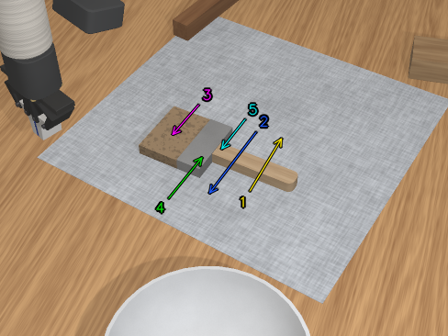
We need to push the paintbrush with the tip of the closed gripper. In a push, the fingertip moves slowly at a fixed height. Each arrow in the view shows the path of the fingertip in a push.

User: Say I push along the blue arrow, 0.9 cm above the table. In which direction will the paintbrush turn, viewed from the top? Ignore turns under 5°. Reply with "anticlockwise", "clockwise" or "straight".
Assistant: clockwise
